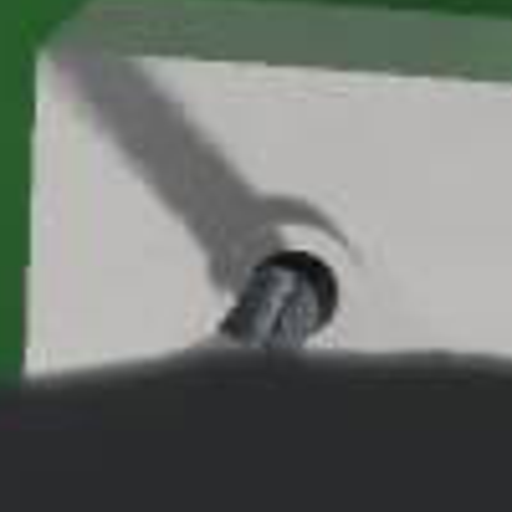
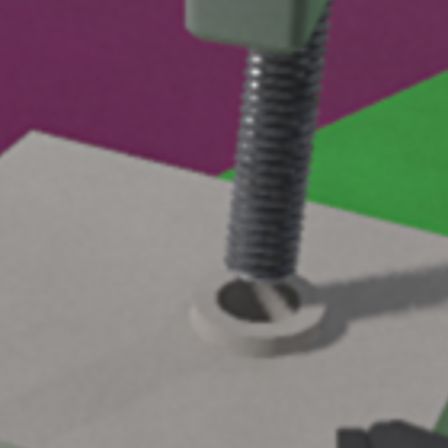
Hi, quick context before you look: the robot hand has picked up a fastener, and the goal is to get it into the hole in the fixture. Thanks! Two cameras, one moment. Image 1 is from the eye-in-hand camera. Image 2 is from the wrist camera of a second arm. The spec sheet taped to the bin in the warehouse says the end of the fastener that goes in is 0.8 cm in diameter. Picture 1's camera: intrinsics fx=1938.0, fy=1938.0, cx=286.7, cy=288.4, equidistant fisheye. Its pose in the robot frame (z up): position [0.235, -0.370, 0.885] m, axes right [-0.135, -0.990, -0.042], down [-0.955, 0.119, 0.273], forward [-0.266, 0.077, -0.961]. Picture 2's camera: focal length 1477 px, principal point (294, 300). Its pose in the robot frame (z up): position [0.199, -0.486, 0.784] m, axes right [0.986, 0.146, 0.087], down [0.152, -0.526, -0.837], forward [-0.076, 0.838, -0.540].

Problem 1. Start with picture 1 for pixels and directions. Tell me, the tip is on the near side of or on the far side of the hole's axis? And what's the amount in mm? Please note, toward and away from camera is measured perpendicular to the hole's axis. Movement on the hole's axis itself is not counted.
0.6 mm to the far side

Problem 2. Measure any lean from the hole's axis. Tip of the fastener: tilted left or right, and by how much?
Right by 7°

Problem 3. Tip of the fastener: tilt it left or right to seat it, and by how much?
Left by 7°

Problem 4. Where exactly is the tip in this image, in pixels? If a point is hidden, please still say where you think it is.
(280, 306)

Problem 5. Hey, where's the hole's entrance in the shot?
(293, 294)

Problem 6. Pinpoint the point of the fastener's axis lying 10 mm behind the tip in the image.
(262, 335)

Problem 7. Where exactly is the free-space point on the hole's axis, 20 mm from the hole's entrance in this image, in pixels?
(284, 355)

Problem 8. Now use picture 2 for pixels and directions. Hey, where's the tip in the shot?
(260, 269)

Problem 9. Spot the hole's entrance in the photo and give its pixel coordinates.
(258, 299)

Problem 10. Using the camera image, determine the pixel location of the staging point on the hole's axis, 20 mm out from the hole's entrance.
(273, 129)

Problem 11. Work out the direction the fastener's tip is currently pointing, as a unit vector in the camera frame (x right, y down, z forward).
[-0.12, 0.89, 0.44]

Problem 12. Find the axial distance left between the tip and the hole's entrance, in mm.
3.0

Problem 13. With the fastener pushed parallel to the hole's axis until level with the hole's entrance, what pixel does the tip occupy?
(258, 293)

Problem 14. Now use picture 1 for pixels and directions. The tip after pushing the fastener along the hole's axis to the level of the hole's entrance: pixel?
(281, 297)
